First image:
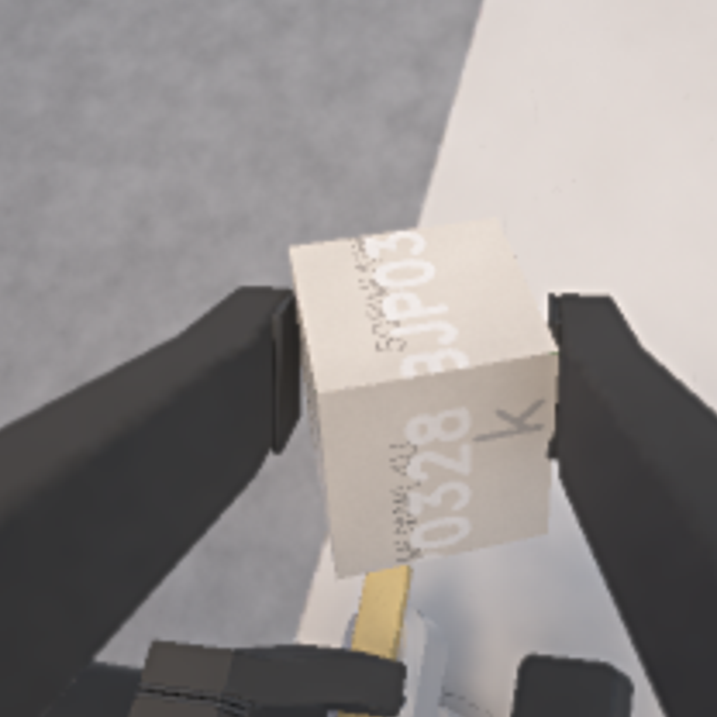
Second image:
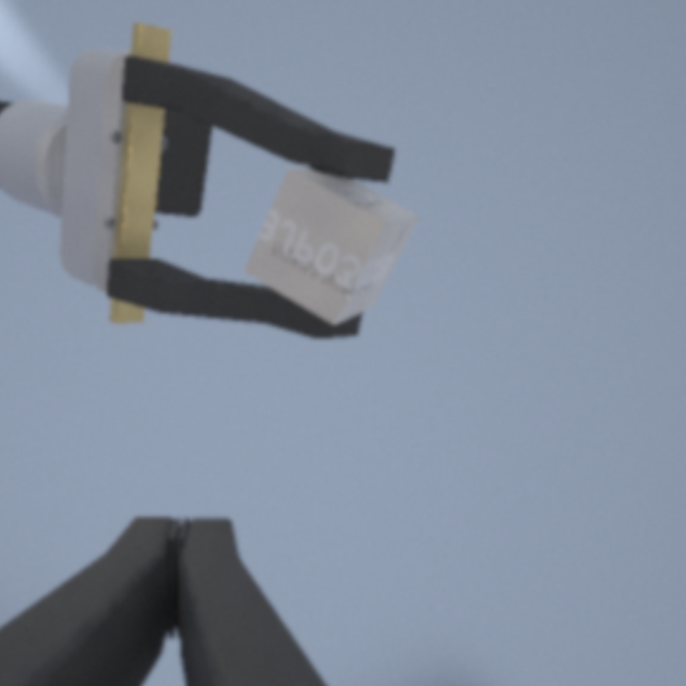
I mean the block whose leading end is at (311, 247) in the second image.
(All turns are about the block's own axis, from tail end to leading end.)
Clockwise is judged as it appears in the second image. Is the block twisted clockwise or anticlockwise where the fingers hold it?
clockwise
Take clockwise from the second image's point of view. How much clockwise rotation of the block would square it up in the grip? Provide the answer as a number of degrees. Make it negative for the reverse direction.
-16.4
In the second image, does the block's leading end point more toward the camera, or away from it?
toward
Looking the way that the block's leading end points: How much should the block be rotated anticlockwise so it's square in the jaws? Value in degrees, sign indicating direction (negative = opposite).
-16.4
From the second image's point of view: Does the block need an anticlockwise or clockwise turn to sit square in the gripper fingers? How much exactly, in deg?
anticlockwise, 16.4°
